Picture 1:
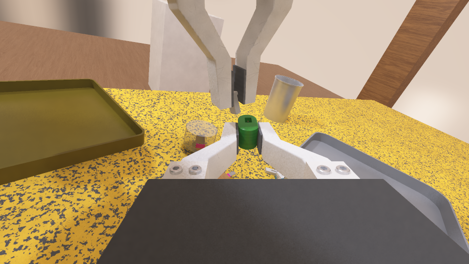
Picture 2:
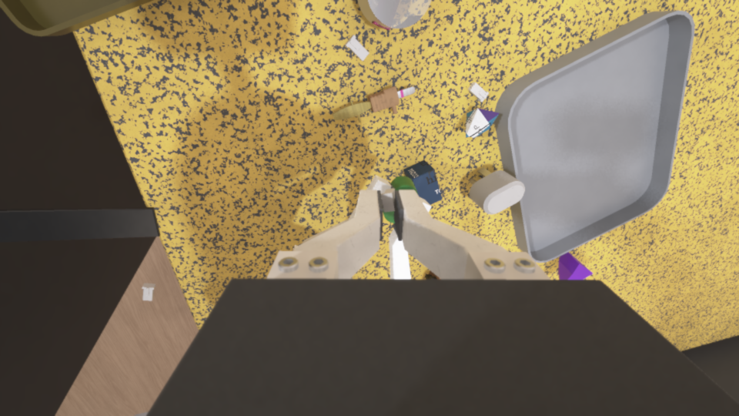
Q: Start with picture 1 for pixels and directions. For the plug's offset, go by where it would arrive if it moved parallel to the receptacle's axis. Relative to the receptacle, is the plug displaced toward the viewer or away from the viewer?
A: Away from the viewer

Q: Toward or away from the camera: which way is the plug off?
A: Away from the camera

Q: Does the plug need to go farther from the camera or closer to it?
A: Closer to the camera, by 1.1 mm.

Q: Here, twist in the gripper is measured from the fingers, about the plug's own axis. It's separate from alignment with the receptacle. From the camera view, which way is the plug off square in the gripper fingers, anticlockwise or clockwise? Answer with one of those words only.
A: anticlockwise

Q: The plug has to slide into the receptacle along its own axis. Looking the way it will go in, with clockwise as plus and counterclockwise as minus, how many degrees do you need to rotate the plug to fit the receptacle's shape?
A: +39°

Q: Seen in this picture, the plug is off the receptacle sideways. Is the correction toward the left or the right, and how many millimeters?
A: Toward the right, 9.0 mm

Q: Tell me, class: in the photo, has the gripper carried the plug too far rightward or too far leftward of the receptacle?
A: It has carried it too far leftward.

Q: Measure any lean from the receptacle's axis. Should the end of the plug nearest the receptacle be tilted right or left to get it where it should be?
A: left
